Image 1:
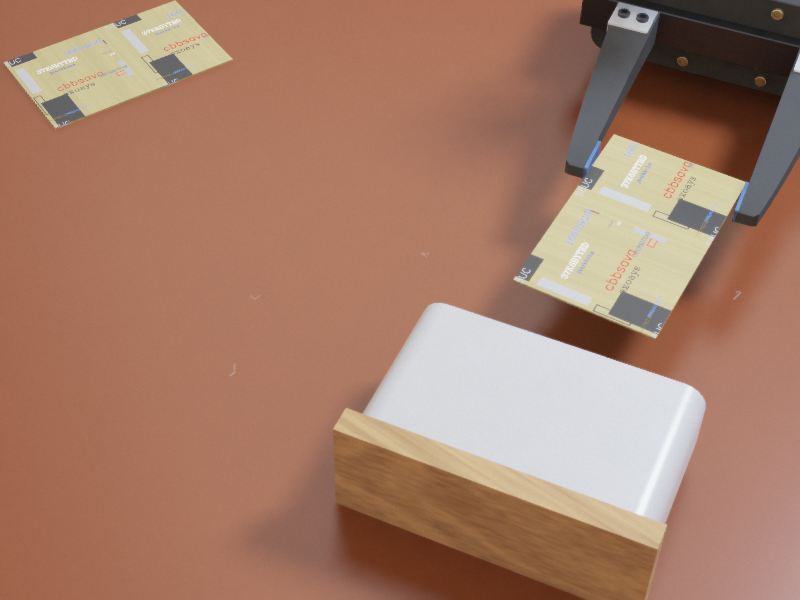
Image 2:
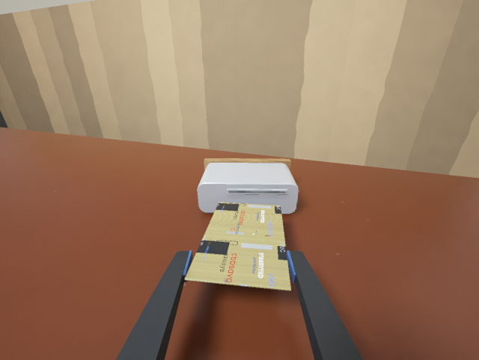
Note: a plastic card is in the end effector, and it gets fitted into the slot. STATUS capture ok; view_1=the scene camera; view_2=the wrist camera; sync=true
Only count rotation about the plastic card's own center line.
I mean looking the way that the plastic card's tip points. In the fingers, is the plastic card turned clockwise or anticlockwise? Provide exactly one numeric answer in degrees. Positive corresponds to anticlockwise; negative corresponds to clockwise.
0
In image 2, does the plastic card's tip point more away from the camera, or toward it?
Away
